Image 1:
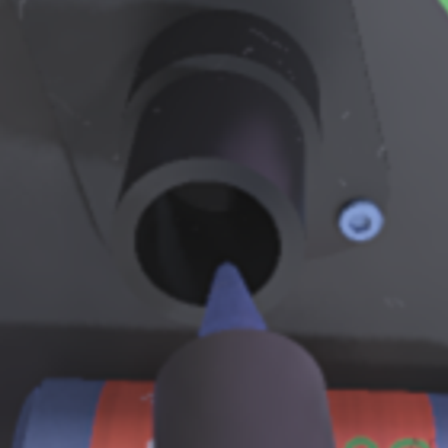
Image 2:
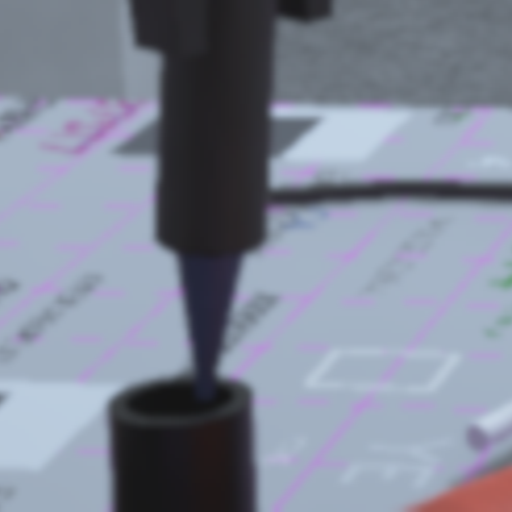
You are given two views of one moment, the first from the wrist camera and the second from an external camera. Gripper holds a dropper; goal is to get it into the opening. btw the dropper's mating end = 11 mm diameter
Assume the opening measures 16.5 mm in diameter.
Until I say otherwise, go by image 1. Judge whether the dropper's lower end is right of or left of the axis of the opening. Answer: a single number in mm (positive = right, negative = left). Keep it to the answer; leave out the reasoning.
2.4
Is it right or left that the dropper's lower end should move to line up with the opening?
left
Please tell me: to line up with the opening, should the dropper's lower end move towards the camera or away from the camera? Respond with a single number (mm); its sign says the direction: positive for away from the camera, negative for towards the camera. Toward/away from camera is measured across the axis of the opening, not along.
-3.0
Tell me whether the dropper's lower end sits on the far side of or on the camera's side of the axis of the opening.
far side
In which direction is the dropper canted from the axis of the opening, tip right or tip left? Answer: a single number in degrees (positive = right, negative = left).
-5.9
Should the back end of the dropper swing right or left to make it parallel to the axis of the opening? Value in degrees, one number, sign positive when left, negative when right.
5.9
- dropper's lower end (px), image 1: (226, 272)
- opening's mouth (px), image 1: (207, 246)
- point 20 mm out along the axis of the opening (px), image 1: (194, 348)
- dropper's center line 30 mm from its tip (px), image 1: (243, 439)
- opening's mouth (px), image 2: (180, 399)
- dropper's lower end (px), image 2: (204, 398)
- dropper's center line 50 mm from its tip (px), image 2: (217, 63)
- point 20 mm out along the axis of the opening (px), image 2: (173, 268)
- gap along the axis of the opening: 0.3 mm
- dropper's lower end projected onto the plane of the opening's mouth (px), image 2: (204, 400)
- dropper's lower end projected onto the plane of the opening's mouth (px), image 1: (226, 271)
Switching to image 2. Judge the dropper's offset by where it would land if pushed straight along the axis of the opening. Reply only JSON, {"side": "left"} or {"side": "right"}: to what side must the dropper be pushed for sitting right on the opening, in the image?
{"side": "left"}
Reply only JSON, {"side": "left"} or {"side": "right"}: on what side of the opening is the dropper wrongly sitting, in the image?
{"side": "right"}
